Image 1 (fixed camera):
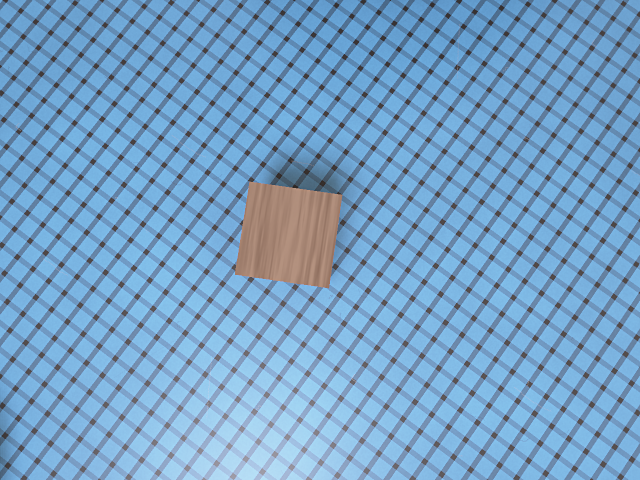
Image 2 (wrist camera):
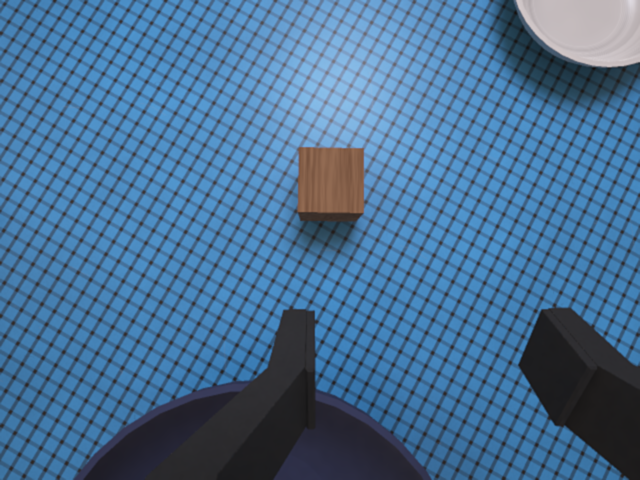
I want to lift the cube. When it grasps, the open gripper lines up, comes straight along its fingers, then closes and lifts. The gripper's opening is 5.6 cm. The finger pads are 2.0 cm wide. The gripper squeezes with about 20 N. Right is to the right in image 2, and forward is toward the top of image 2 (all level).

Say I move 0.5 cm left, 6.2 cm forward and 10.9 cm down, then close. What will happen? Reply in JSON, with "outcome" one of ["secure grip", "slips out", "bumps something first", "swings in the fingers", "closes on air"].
{"outcome": "bumps something first"}
